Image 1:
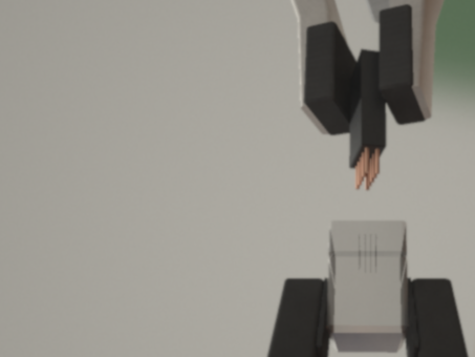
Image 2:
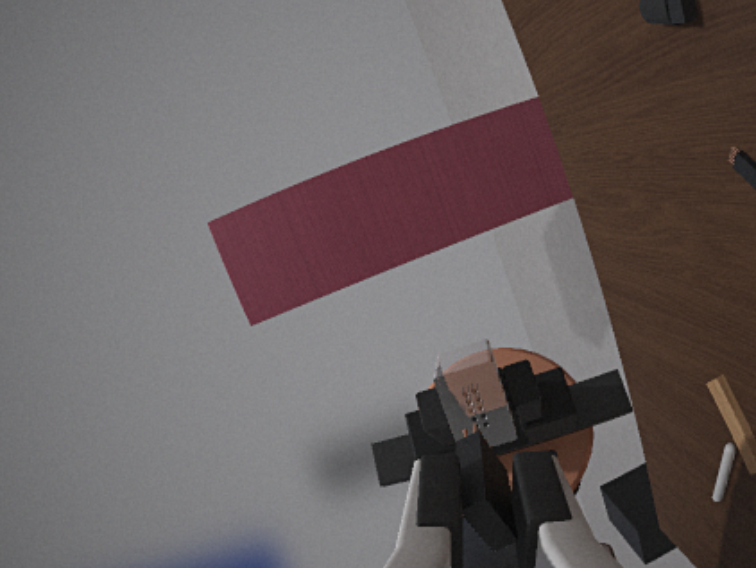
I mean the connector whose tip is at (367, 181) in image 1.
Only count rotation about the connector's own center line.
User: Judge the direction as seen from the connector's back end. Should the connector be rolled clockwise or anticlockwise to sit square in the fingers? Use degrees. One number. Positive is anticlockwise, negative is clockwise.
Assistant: -30.6
